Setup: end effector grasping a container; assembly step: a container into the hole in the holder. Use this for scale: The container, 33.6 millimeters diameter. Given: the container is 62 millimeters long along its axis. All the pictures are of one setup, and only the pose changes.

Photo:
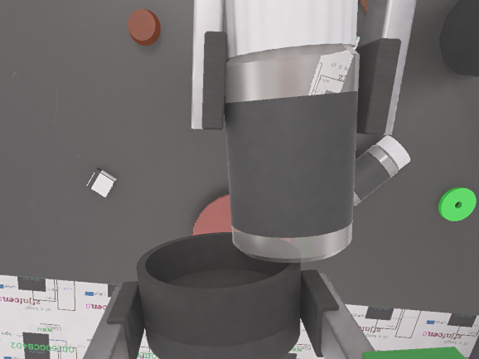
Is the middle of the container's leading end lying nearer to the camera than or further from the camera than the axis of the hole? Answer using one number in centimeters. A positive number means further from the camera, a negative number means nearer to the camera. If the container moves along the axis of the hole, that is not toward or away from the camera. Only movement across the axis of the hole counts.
0.42

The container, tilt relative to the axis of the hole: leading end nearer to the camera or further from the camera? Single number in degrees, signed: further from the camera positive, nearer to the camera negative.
0.1
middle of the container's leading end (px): (290, 243)
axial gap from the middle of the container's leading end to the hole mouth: 0.17 cm

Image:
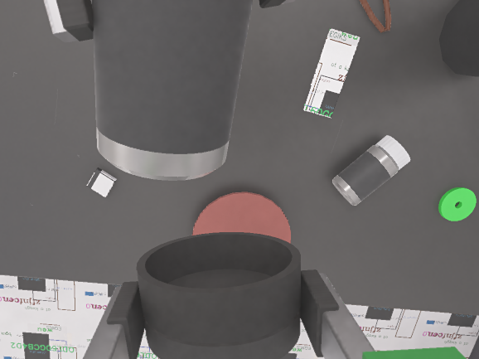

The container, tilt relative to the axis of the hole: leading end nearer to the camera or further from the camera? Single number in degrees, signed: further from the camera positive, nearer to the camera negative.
16.7
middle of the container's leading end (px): (162, 155)
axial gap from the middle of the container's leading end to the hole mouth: 3.00 cm

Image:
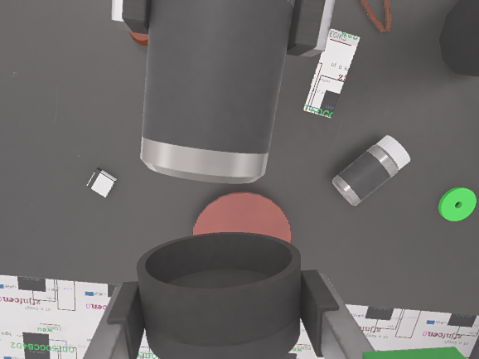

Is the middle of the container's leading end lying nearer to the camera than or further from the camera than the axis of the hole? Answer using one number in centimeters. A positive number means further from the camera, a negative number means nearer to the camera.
0.07

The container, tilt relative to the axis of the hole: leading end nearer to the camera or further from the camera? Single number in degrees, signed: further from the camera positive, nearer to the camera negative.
0.0
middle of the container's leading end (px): (202, 171)
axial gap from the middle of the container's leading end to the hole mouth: 2.47 cm

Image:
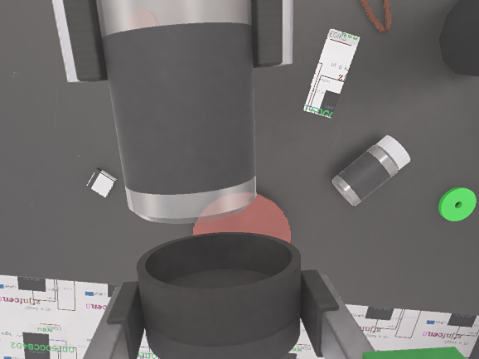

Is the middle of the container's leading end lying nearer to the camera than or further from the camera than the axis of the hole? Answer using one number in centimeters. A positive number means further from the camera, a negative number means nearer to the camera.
-0.45

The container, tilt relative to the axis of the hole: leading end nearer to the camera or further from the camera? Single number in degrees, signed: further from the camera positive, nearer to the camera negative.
3.2
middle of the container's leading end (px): (192, 204)
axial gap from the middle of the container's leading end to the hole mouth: 1.70 cm

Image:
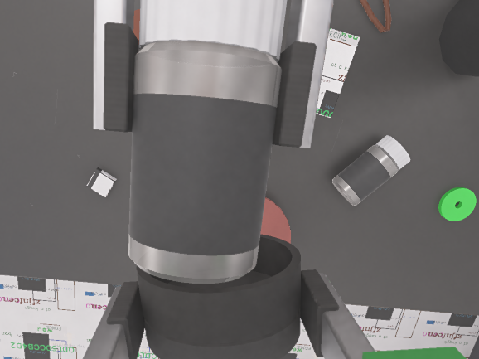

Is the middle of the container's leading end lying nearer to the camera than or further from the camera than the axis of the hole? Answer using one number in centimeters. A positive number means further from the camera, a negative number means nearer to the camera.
-0.96

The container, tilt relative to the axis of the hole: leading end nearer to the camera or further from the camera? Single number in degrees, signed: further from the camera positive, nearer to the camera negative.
-2.7
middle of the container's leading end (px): (192, 262)
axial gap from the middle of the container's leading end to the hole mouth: 0.26 cm

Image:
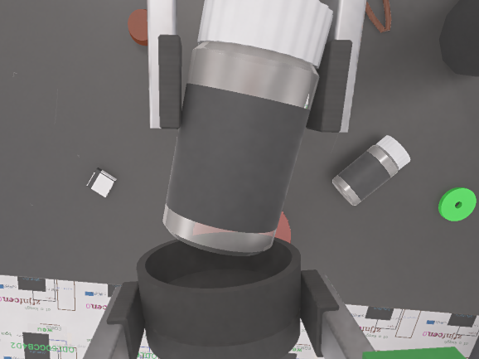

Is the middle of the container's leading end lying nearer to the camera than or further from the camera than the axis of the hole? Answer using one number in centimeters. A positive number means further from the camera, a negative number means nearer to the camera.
0.66

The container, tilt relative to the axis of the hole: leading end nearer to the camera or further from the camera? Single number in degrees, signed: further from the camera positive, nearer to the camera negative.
0.7
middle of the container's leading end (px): (216, 235)
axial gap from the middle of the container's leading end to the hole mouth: 0.42 cm

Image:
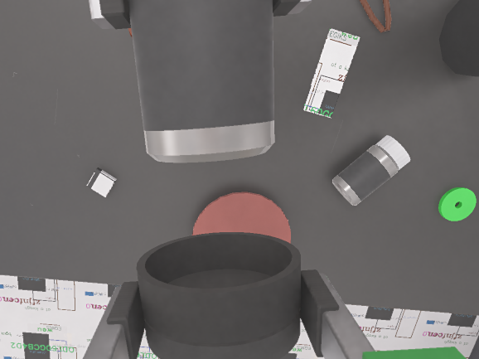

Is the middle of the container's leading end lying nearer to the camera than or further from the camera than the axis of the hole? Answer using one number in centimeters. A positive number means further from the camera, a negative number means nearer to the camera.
0.00

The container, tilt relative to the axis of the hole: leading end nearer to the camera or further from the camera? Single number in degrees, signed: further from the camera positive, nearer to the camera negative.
0.0
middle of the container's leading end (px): (210, 154)
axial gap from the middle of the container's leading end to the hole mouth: 2.92 cm
